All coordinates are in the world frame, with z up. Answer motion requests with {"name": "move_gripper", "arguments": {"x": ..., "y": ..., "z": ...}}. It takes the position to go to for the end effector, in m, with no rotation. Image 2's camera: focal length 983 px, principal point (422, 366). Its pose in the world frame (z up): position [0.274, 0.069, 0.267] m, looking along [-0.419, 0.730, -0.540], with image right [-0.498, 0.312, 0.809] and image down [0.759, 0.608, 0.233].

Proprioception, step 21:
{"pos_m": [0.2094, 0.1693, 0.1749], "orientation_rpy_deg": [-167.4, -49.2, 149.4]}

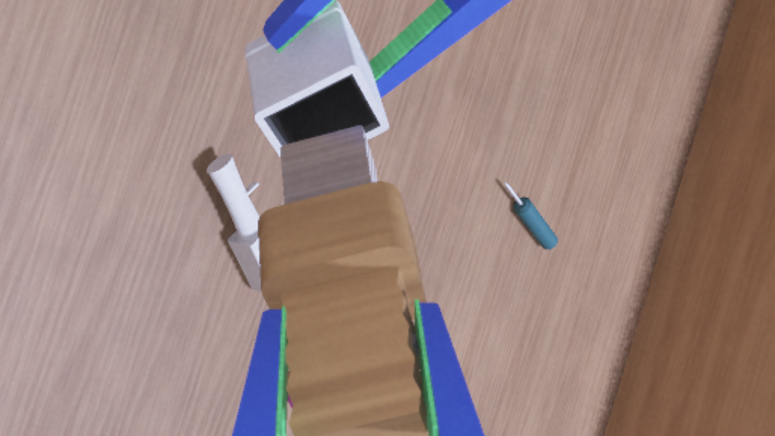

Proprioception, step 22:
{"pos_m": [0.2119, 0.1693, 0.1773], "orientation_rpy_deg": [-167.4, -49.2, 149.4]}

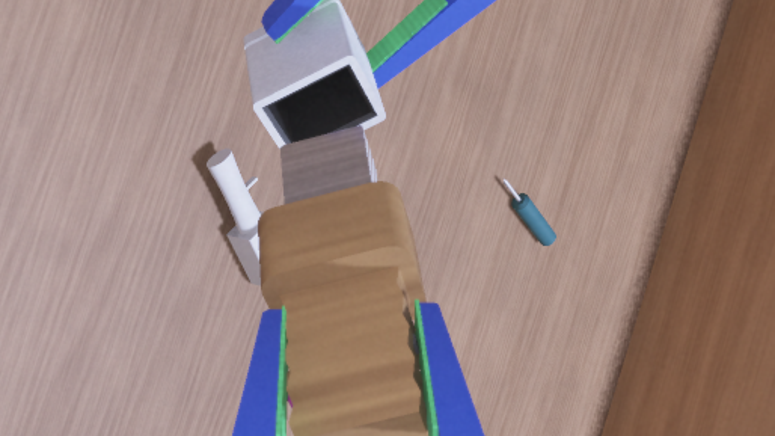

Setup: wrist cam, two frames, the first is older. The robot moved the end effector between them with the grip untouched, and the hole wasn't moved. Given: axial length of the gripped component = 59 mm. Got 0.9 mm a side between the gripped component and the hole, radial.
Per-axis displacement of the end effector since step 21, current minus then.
[0.0025, 0.0000, 0.0024]
